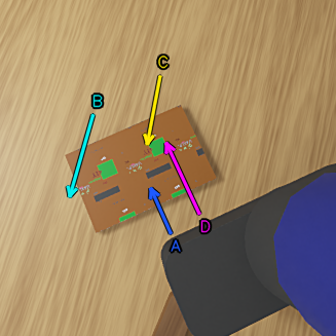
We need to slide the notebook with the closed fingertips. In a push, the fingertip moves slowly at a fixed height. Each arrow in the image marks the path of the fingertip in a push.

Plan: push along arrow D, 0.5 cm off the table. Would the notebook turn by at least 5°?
Yes
